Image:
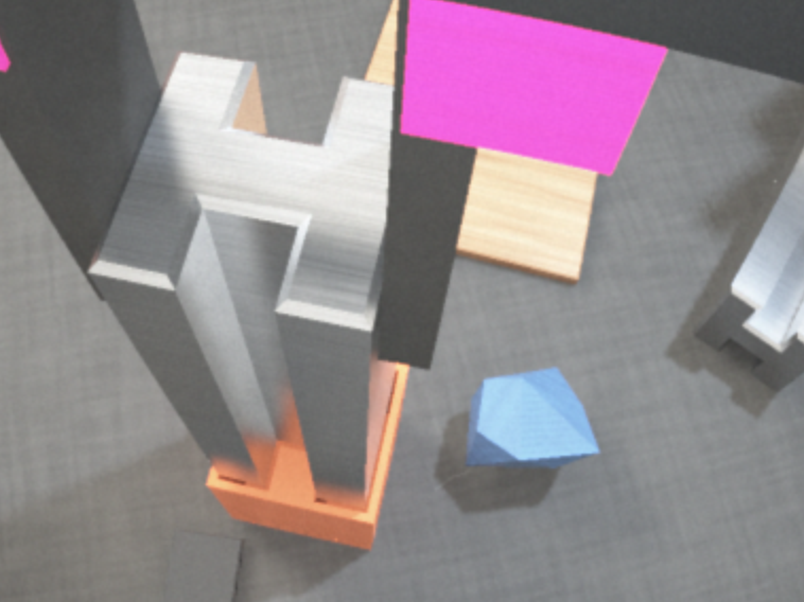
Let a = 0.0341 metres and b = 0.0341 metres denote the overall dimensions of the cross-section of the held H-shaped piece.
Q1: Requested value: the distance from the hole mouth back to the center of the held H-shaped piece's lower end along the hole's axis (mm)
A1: 1.5 mm
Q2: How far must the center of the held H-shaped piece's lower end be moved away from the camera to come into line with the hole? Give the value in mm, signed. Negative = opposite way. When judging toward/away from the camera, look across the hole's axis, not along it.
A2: 0.1
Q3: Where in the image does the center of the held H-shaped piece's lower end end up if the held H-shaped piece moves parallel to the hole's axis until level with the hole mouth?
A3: [308, 424]
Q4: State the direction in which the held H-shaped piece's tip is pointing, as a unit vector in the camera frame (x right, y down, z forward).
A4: [0.00, 0.41, 0.91]
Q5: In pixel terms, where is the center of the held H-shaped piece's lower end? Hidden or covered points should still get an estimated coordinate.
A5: [308, 422]
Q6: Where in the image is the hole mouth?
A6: [309, 424]
